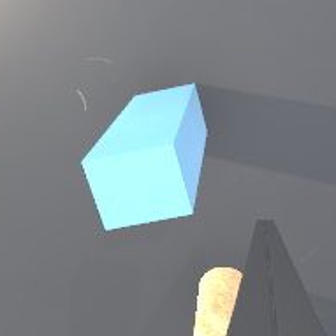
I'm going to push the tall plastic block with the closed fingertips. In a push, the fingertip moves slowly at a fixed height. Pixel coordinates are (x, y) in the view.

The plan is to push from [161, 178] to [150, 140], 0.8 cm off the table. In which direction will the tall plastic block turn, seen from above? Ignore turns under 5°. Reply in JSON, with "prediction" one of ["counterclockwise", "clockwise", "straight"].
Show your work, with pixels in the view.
In the view, it goes mostly up.
The center of mass is at [158, 143]. Projected to the push's height, it's at [169, 119].
The push's line passes left of the center of mass.
Pushing up, left of the center of mass, turns it clockwise.
Answer: {"prediction": "clockwise"}
